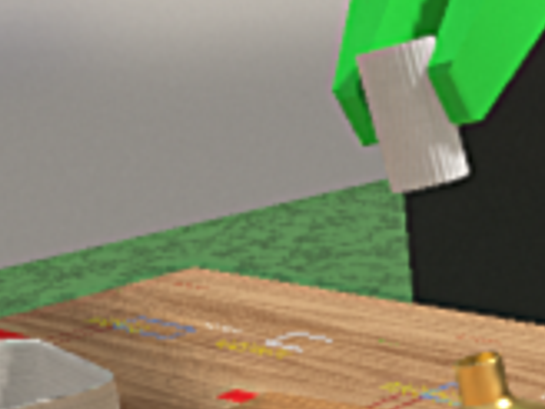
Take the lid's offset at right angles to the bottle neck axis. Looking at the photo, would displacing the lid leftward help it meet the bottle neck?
No
